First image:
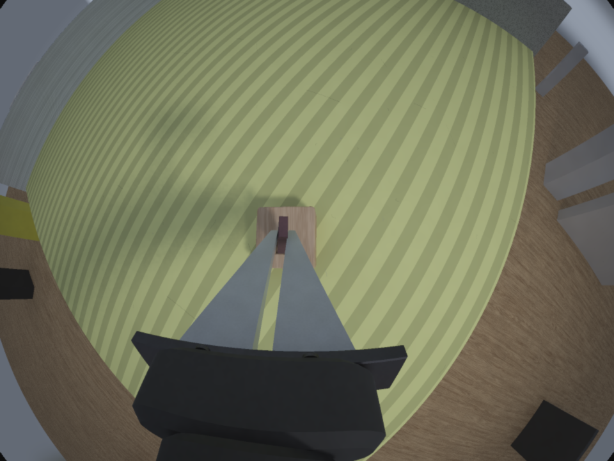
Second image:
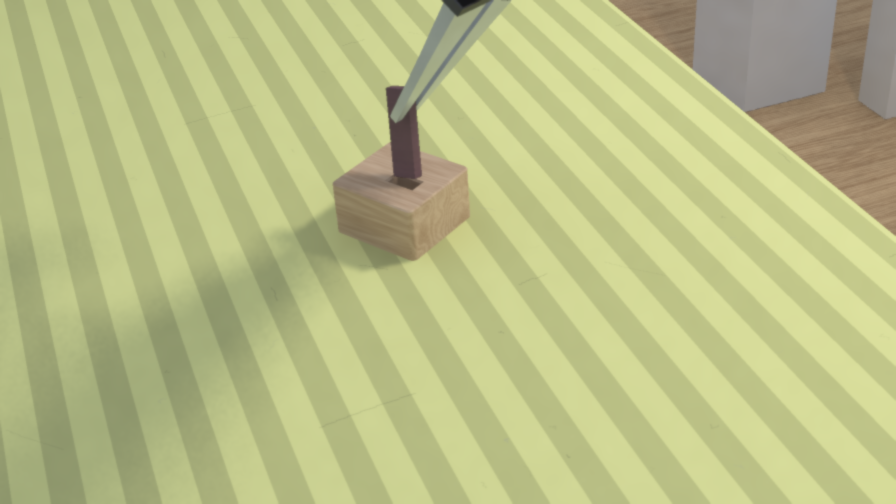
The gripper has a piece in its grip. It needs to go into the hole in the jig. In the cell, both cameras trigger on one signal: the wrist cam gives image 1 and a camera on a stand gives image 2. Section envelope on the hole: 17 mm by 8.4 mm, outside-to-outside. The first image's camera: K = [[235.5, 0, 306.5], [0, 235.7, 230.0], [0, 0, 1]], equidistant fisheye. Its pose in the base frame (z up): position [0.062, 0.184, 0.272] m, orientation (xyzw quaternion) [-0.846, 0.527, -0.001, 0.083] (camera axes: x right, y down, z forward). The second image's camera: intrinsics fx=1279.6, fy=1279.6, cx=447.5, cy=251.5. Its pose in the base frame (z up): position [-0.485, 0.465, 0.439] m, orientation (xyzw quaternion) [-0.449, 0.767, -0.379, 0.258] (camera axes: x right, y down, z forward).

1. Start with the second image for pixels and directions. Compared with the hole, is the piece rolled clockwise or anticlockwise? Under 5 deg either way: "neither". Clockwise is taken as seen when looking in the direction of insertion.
neither

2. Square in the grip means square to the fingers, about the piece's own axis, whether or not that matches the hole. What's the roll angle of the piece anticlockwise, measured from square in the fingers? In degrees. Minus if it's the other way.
1

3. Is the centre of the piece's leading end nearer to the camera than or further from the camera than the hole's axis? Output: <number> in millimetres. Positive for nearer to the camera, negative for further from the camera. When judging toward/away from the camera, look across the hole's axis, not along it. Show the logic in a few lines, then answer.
The second image: tip at (407, 176), hole at (404, 181)
The first image: tip at (281, 245), hole at (280, 243)
Let g be the gap along the axis, d the offset away from the second image's camera, and s the offset to the right in the second image
s ≈ 2.1 mm
In the second image it looks 2.3 mm out along the axis: 0.85 g + 0.53 d = 2.3
In the first image it looks 0.7 mm across the axis (down is positive): -0.89 d + 0.45 s = 0.7
Solving: g = 2.5 mm, d = 0.3 mm
Final answer: -0.3

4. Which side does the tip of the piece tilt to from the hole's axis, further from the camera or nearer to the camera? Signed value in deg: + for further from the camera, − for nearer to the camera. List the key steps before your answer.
If it were straight, the piece would be seen about 58° from end-on
It's seen about 75° from end-on
Its rear end leans 75 - 58 = 17° further from the camera, so its tip points nearer to the camera
Final answer: -17

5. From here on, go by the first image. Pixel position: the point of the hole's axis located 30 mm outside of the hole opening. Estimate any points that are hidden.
(272, 240)

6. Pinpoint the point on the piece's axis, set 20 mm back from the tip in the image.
(281, 238)

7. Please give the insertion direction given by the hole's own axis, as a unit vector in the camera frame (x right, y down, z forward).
[0.09, 0.14, 0.99]

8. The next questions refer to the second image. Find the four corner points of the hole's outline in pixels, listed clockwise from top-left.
(387, 180), (396, 173), (421, 182), (412, 189)

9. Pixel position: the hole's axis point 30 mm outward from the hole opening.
(400, 133)

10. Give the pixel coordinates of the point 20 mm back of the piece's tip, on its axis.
(404, 140)

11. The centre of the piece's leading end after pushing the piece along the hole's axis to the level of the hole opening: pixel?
(408, 180)

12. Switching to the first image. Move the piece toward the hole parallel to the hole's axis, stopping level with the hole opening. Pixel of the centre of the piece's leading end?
(281, 245)
